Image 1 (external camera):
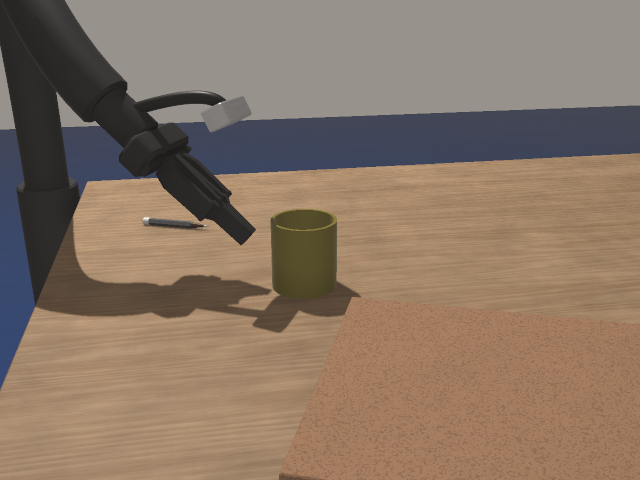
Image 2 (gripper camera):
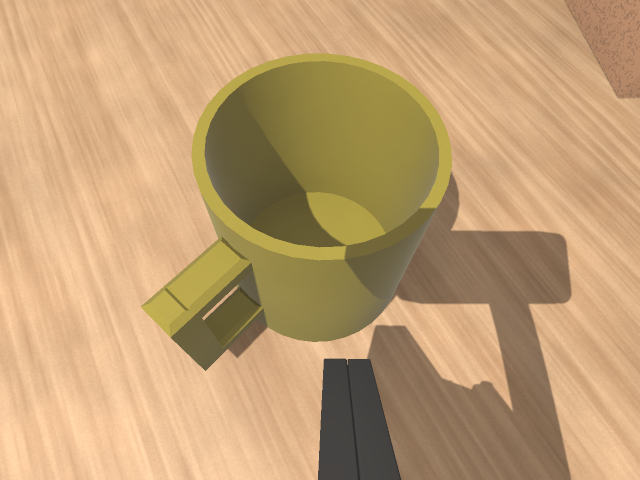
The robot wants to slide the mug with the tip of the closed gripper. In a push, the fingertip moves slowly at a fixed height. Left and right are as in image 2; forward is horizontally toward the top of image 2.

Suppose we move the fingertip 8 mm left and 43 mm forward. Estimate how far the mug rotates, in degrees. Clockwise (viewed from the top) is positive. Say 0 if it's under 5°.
0

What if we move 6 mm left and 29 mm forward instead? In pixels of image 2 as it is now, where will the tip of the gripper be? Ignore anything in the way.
(322, 289)

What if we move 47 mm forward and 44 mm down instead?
(333, 287)

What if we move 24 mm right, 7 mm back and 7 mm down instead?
(430, 423)

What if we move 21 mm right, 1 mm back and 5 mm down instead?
(420, 400)

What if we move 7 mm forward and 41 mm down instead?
(335, 388)
